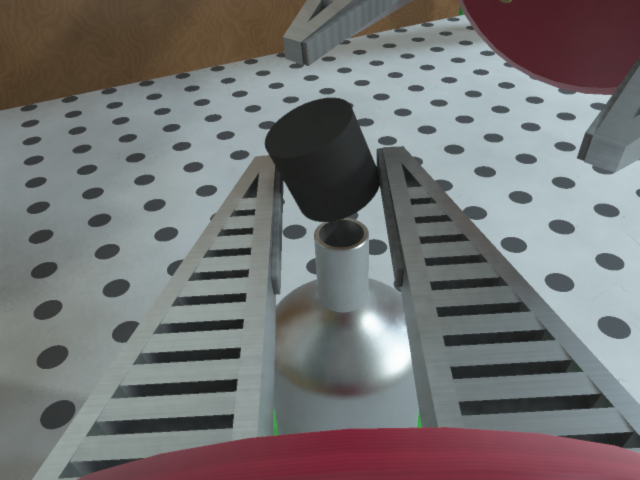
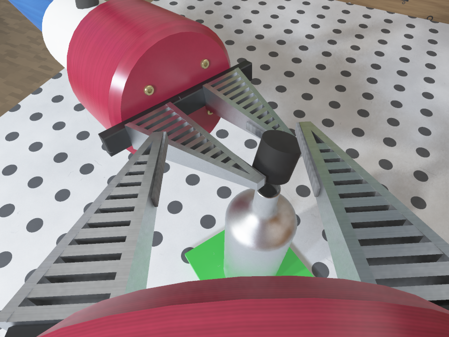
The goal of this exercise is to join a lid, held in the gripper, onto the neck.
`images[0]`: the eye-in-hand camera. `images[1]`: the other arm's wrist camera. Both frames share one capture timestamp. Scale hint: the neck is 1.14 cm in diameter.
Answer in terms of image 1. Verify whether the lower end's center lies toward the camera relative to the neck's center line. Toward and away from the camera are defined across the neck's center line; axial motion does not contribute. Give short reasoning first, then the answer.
Image 1: lower end at [339, 191], neck at [341, 233]
Image 2: lower end at [270, 172], neck at [268, 187]
Let g be the gap along the axis, d the offset away from image 1's camera, and s the offset to the right in image 1
s ≈ -0.1 mm
In image 1 it looks 8.0 mm out along the axis: 0.79 g + 0.61 d = 8.0
In image 2 it looks 6.4 mm out along the axis: 0.56 g - 0.47 d - 0.68 s = 6.4
Solving: g = 10.7 mm, d = -0.7 mm
Answer: Yes
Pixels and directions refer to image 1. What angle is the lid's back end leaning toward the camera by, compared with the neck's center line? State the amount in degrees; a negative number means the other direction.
5
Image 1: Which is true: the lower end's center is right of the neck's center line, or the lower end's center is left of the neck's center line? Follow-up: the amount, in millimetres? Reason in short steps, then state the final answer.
Lower end at [339, 191], neck at [341, 233]
Gap along the axis ≈ 10.7 mm
Pushed straight on, it lands at [340, 235]
Its miss has a component of 0.6 px left
Scale that way ≈ 4.88 px/mm
Offset = 0.6 / 4.88 = 0.1 mm
Answer: Left, 0.1 mm
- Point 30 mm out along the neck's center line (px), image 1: [337, 96]
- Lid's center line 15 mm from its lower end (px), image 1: [309, 130]
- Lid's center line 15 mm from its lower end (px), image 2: [282, 142]
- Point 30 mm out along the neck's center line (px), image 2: [278, 143]
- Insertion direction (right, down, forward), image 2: [-0.01, 0.60, 0.80]
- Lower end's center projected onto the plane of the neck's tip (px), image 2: [267, 186]
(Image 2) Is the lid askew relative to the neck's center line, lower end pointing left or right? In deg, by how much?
Left, 7°
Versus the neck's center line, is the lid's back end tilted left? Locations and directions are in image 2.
No
